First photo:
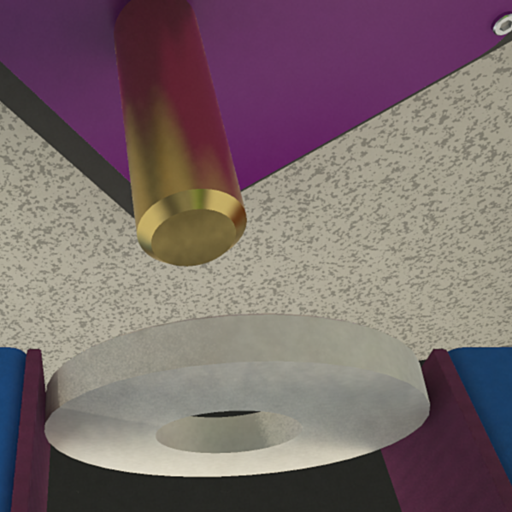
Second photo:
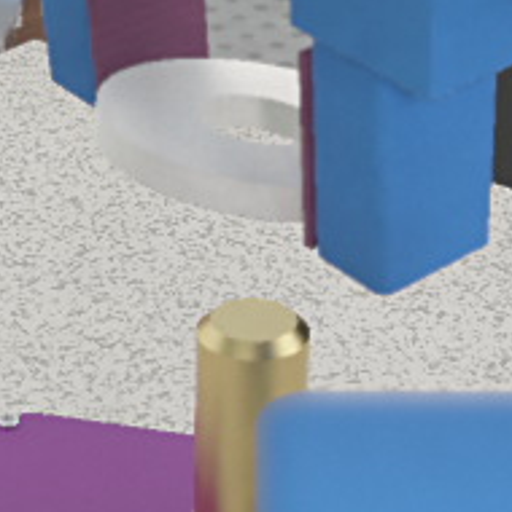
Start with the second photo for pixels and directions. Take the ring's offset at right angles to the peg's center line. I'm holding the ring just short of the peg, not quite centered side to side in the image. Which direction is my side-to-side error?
Leftward.
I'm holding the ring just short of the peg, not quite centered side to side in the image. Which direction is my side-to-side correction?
Rightward.
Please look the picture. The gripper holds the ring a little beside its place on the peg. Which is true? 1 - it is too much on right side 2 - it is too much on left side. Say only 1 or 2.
2
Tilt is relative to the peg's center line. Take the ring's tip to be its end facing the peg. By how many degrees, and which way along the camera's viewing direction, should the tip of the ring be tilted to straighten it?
2° away from the camera
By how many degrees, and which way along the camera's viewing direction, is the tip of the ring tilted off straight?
2° toward the camera
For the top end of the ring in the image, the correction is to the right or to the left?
left
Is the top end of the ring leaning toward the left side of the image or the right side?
Right side
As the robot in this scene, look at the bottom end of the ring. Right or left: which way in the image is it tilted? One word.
left
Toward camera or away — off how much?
1 mm toward the camera.
